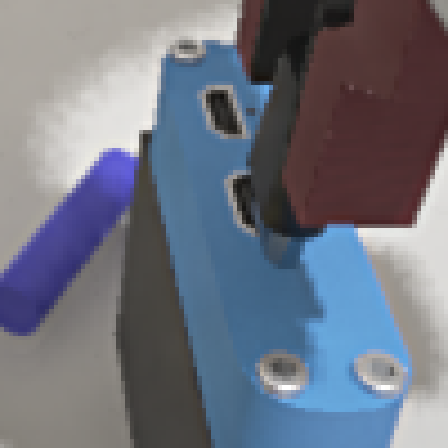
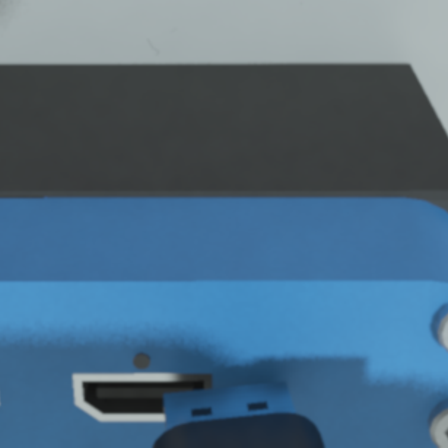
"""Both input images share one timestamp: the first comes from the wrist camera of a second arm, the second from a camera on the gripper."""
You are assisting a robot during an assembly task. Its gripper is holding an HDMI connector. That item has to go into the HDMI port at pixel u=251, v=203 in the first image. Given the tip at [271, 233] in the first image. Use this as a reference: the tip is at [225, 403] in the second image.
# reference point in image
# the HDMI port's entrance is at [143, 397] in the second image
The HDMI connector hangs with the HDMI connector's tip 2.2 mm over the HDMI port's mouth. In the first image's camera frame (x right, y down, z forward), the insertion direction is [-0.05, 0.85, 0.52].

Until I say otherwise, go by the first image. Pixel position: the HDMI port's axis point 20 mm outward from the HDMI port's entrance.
[270, 101]

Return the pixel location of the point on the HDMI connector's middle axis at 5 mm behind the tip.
[279, 211]

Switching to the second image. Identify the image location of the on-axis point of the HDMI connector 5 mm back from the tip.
[230, 431]

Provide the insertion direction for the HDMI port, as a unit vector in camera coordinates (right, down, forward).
[0.00, -0.34, 0.94]

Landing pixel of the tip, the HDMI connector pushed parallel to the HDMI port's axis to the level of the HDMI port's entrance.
[226, 390]

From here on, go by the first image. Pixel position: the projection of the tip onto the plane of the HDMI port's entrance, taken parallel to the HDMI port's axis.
[269, 243]

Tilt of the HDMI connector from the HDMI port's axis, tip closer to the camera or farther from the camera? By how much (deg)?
Farther, 8°

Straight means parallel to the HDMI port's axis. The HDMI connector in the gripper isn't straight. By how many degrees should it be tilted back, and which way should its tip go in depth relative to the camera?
8°, tip toward the camera

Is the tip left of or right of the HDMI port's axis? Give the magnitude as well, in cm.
Right, 0.39 cm

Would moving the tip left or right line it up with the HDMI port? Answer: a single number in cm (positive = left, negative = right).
0.39

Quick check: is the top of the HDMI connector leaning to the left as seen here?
No.

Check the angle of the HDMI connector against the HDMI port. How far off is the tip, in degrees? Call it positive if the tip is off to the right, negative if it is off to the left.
-6°

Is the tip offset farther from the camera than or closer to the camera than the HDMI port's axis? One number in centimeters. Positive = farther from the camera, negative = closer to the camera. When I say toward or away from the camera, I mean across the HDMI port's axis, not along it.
-0.88
